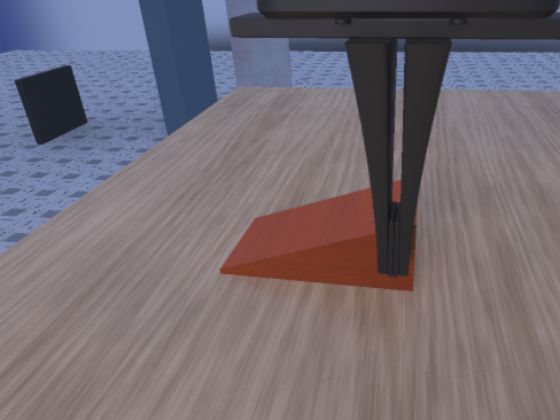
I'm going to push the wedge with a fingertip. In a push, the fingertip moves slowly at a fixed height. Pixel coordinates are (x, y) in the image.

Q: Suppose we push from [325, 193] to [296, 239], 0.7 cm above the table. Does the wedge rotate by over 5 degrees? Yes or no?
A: Yes
